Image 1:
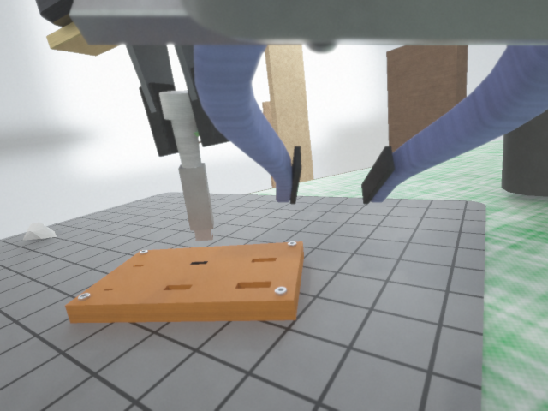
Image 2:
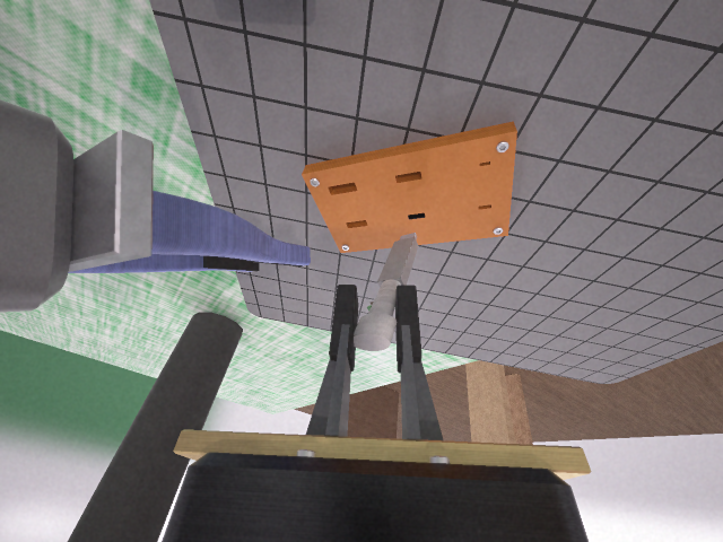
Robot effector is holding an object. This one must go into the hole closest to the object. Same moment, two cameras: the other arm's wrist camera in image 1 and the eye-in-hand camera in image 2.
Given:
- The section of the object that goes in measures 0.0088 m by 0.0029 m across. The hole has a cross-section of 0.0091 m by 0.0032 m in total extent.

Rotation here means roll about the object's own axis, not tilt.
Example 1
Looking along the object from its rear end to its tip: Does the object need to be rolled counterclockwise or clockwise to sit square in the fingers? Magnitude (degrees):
Clockwise, 23.9°
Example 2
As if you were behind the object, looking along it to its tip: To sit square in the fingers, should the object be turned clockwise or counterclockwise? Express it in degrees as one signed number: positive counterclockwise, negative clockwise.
-23.9
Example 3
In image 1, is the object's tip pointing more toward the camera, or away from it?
Away
